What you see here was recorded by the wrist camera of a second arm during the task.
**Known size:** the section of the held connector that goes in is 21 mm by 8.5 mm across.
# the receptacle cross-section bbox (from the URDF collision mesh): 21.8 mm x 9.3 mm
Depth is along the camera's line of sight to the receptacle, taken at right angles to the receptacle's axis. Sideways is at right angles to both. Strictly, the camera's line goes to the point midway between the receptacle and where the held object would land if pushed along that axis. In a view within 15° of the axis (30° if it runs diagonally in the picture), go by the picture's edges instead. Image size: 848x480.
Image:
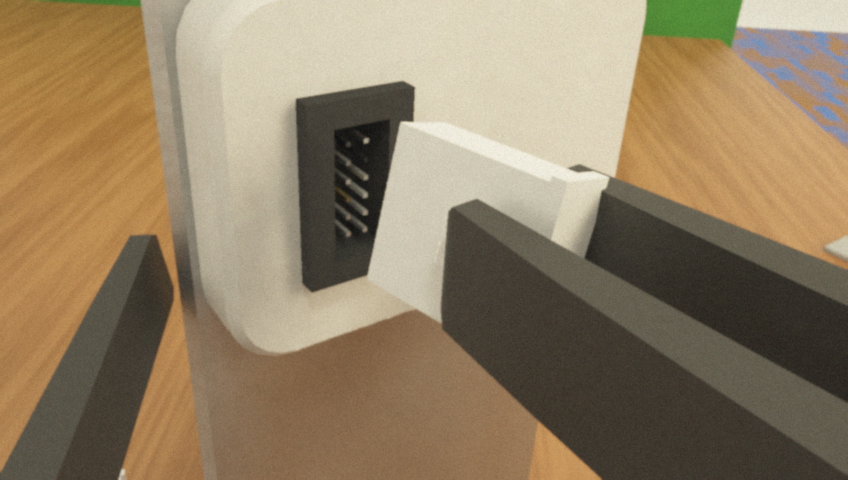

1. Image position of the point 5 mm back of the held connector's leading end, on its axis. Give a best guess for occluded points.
[432, 214]
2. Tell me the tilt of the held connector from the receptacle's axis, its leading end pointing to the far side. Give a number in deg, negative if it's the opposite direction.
-9
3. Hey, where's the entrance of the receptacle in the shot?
[362, 192]
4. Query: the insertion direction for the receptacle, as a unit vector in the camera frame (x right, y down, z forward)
[-0.56, -0.43, 0.71]
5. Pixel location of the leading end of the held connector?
[404, 200]
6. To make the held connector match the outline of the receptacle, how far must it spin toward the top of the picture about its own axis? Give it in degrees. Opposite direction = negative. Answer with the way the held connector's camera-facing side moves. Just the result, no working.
-14
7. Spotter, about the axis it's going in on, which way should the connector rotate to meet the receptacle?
Counterclockwise
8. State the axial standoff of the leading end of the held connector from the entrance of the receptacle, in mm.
15 mm
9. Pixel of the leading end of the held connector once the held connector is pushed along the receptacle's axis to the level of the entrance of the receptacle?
[345, 158]
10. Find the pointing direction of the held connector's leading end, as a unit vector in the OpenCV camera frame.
[-0.73, -0.37, 0.58]
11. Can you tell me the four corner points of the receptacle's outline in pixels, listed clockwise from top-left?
[334, 129], [390, 118], [386, 247], [335, 262]
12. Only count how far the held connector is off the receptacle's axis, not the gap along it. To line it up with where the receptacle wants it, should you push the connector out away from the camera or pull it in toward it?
Push out
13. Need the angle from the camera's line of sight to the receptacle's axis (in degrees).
40 degrees
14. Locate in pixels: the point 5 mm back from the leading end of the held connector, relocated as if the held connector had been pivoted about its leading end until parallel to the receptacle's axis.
[426, 216]
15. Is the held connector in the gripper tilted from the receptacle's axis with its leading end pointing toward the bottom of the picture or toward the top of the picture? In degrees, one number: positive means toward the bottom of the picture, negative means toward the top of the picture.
+8
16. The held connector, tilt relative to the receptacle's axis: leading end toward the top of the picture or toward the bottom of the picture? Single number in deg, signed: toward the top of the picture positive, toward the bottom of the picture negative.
-8
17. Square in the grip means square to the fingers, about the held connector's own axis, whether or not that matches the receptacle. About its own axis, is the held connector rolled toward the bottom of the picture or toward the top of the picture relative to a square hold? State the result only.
Up
